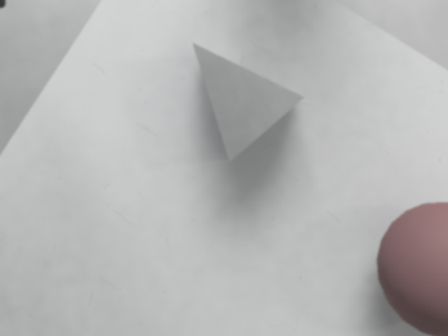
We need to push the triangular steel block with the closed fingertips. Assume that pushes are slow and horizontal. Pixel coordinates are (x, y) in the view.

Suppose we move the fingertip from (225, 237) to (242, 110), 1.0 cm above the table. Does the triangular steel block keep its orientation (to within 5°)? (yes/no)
no
